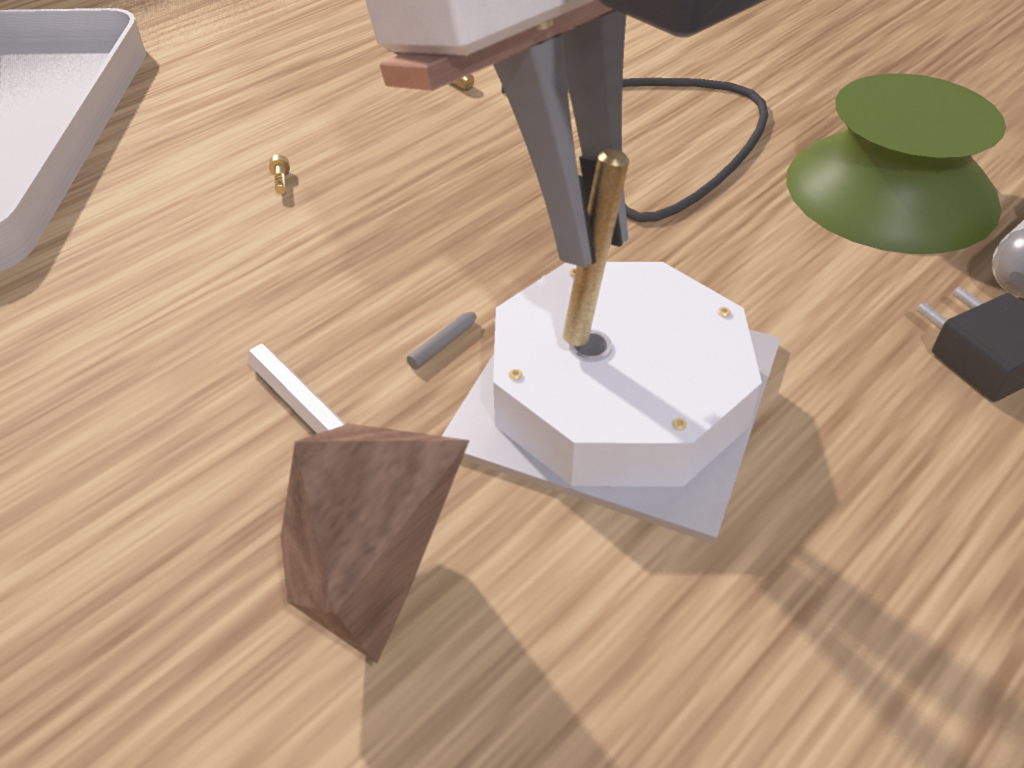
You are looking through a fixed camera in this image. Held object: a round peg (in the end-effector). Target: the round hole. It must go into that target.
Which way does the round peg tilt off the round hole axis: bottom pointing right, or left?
left

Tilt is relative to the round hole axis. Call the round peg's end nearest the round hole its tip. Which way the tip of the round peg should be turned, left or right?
It should be turned to the right.

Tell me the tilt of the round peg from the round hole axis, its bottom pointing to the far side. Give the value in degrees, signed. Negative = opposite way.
-6

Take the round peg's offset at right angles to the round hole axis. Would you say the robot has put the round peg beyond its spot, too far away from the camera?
No

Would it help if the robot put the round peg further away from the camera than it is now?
Yes

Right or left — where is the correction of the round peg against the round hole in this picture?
Right

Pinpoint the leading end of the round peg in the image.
[574, 340]

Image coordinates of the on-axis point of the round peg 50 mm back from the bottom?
[603, 209]

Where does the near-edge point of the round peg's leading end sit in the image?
[574, 346]

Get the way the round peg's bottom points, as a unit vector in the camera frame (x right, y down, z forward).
[-0.12, 0.74, 0.66]

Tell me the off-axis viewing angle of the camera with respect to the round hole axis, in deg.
46 degrees

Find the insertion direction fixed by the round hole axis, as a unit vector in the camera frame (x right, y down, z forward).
[0.01, 0.69, 0.73]

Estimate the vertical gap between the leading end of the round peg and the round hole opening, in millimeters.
4 mm

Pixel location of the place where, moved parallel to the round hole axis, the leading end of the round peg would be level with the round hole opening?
[574, 347]
